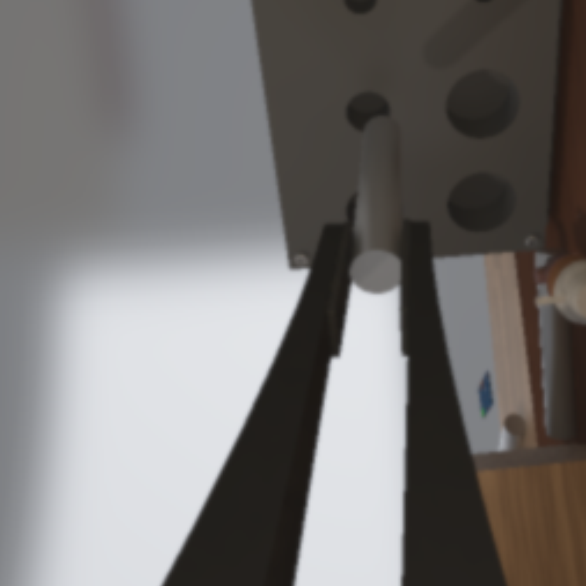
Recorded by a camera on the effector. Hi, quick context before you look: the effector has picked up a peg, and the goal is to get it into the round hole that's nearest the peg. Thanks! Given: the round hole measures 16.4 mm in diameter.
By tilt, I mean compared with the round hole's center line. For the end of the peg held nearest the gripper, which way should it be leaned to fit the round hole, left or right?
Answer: right
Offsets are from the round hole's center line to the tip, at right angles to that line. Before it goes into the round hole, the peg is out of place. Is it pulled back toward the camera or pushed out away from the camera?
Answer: Pulled back
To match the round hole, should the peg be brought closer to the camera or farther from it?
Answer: Farther
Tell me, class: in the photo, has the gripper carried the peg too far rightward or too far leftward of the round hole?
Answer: It has carried it too far rightward.
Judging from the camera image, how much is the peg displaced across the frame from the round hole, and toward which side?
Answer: 4 mm toward the right
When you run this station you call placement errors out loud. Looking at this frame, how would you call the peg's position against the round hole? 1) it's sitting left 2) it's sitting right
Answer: 2
